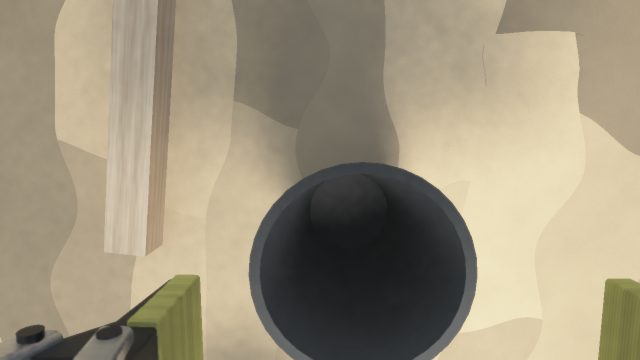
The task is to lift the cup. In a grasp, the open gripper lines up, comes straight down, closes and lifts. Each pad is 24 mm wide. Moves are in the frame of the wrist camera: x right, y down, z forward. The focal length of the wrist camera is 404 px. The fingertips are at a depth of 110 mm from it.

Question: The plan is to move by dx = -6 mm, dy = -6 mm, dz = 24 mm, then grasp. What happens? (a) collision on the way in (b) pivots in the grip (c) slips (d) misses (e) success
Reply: e

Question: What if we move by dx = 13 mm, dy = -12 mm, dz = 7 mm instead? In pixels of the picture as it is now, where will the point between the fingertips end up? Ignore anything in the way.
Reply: (438, 271)

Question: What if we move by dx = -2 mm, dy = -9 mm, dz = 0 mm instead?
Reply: (390, 291)

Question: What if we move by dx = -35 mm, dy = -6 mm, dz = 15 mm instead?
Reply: (275, 285)

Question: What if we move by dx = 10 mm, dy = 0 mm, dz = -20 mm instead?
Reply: (458, 354)
